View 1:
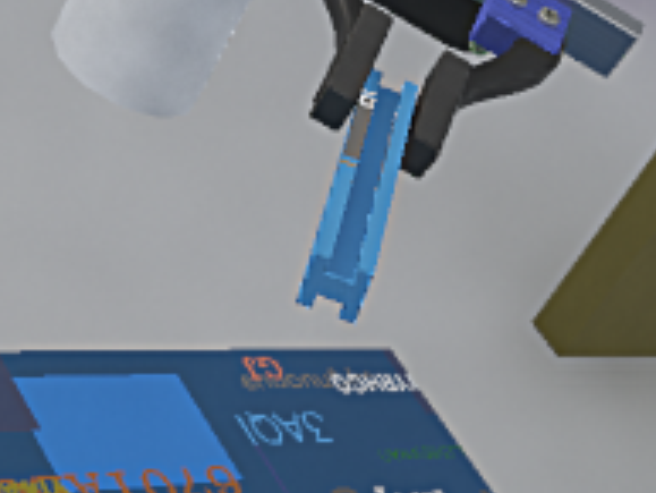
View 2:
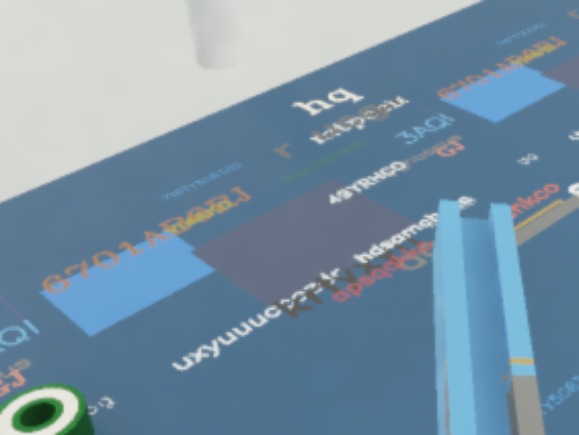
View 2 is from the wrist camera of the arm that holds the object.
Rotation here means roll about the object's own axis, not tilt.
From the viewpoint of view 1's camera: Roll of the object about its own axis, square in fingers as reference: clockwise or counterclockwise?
Counterclockwise
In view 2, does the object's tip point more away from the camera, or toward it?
Away
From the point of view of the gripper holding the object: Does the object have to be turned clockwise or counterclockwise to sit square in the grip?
Counterclockwise
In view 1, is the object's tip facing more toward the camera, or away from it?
Toward
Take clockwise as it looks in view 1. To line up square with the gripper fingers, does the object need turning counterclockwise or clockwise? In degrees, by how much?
Clockwise, 10 degrees
